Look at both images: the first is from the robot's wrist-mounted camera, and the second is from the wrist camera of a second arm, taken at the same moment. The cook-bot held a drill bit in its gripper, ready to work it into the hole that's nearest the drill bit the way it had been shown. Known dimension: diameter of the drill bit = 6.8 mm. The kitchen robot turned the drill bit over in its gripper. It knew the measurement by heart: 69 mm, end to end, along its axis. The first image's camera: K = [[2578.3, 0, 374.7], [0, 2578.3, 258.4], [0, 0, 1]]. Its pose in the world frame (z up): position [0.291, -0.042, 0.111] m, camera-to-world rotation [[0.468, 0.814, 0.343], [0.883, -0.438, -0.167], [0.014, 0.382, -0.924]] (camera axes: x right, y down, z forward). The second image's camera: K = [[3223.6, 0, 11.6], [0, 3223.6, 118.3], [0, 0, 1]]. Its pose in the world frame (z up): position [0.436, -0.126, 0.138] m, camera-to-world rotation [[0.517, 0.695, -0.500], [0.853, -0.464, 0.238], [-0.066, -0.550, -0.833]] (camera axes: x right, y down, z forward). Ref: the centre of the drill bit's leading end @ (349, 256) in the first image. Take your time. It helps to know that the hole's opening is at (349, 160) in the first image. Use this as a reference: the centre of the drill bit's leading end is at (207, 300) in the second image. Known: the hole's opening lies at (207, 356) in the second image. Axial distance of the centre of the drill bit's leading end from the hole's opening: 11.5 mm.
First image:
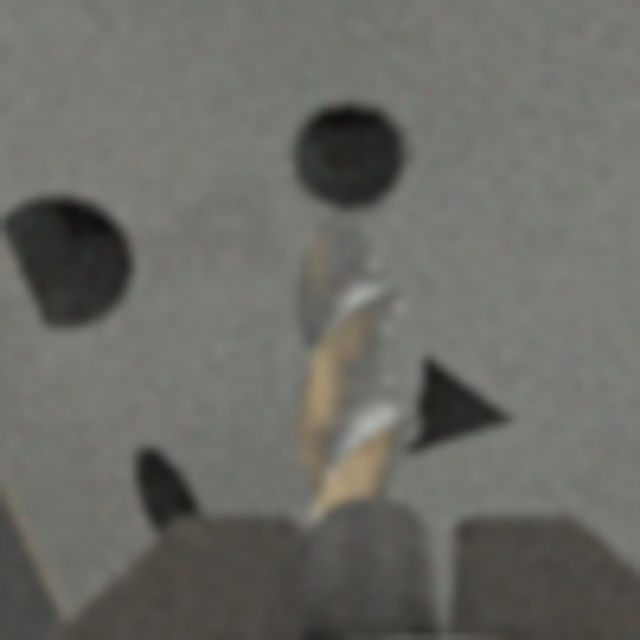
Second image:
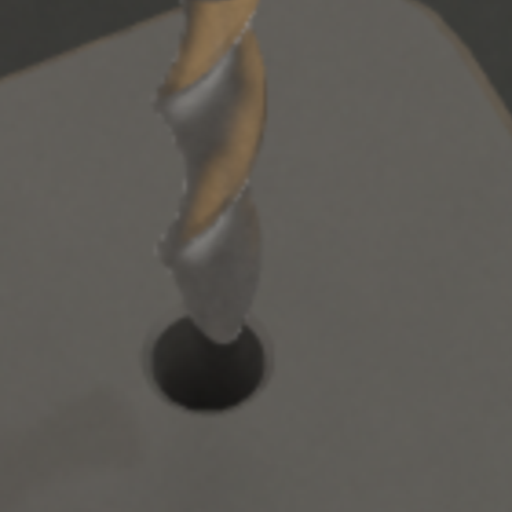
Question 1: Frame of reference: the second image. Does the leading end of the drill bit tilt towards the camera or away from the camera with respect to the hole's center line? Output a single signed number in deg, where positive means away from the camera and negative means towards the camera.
1
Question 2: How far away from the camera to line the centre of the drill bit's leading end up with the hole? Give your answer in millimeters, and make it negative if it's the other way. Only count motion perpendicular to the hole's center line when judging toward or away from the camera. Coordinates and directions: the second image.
2.3
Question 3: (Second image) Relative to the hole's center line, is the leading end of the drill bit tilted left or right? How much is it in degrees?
1° left
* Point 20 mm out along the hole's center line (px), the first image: (350, 274)
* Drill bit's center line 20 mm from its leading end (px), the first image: (357, 393)
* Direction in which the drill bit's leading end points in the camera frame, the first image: [-0.03, -0.39, 0.92]
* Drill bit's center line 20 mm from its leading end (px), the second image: (208, 133)
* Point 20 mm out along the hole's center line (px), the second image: (202, 200)
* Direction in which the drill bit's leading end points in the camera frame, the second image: [0.05, 0.54, 0.84]
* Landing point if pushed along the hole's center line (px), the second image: (210, 386)
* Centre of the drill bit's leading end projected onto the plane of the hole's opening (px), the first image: (348, 192)
